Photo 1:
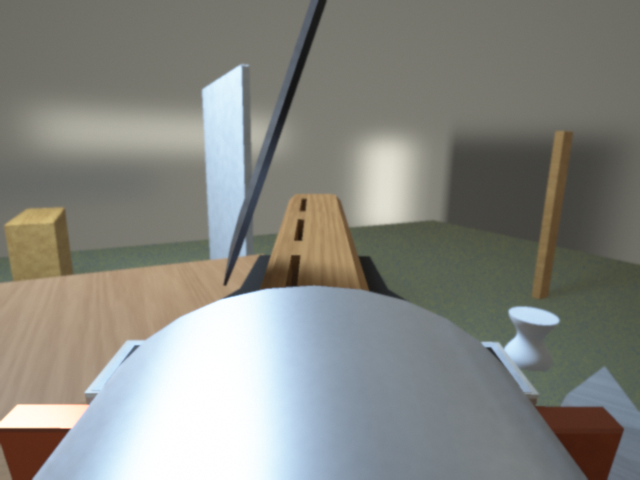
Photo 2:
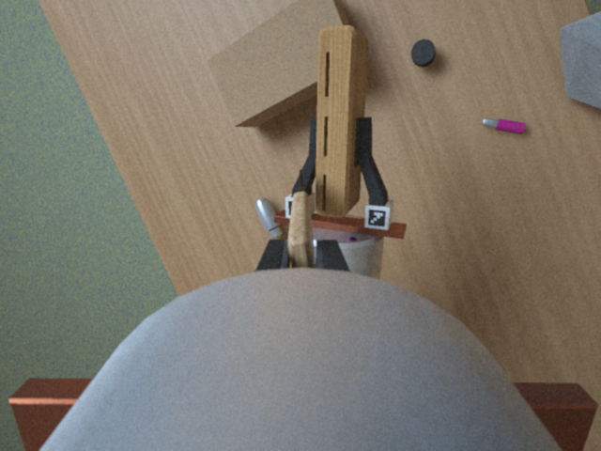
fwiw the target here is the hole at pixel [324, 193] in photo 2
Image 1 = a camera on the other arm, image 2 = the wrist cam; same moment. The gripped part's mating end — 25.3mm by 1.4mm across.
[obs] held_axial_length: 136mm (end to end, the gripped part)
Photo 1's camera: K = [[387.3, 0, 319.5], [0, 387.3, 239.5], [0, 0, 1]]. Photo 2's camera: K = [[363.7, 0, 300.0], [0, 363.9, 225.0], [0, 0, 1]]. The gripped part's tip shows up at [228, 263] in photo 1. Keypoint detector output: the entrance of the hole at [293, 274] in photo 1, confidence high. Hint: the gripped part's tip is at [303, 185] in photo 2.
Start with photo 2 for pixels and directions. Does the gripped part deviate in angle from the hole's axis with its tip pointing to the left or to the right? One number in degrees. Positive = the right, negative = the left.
-20
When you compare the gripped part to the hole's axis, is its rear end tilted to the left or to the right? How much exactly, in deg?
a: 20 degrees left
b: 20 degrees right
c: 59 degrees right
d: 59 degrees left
b
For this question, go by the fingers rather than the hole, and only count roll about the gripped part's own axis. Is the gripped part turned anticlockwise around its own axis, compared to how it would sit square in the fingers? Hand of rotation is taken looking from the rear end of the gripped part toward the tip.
yes
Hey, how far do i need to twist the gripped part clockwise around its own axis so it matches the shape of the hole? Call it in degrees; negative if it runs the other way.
9
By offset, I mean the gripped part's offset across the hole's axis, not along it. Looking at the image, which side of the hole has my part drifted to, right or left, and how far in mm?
Left, 15.6 mm
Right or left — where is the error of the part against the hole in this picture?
Left
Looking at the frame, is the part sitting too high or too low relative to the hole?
Too high
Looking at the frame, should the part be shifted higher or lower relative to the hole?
Lower
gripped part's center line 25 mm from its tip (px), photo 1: [262, 164]
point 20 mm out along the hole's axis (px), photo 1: [292, 186]
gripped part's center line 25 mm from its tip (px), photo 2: [303, 194]
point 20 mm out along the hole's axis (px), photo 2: [315, 199]
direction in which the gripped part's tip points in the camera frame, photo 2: [0.01, -0.32, 0.95]
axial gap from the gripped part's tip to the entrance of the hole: 0.9 mm
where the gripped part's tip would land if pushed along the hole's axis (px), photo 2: [303, 185]
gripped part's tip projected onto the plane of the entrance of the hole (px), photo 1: [228, 267]
